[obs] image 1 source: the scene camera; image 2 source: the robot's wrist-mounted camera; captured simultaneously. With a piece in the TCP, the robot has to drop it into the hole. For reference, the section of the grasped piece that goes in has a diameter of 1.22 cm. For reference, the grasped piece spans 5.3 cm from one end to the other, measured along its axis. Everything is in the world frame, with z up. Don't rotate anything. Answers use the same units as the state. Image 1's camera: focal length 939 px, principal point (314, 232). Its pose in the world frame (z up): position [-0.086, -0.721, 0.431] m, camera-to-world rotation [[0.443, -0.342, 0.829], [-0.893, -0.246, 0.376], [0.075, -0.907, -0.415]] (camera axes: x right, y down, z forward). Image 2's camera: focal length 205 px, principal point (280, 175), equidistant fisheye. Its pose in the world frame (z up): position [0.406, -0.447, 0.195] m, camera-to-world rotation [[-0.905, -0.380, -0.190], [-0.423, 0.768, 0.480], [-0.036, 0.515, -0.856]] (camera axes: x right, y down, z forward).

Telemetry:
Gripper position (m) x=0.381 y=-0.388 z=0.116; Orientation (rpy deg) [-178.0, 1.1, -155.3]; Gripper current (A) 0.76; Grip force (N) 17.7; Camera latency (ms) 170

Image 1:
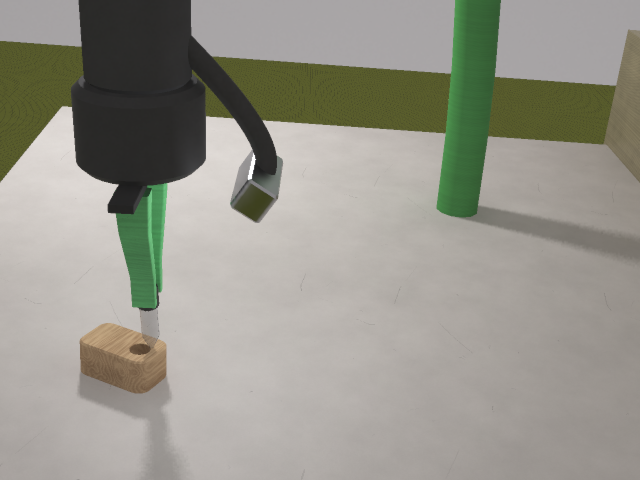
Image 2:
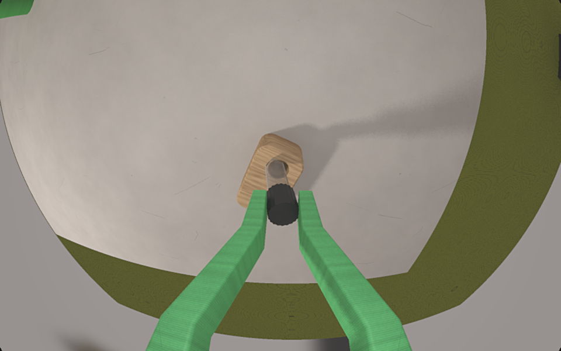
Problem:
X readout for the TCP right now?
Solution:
0.381
